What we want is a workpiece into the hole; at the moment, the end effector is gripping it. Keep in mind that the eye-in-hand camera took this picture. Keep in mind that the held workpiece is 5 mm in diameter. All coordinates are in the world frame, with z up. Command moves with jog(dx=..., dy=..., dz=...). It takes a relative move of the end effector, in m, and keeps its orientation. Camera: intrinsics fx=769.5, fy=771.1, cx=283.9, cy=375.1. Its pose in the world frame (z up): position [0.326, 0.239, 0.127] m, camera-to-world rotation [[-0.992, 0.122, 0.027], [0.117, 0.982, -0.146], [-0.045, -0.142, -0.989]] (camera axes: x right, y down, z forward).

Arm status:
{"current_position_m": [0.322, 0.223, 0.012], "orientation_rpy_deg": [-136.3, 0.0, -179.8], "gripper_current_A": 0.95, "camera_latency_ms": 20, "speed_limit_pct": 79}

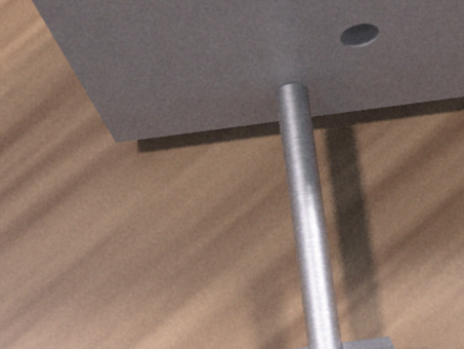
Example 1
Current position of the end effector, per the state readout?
[0.322, 0.223, 0.012]
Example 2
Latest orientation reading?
[-136.3, 0.0, -179.8]
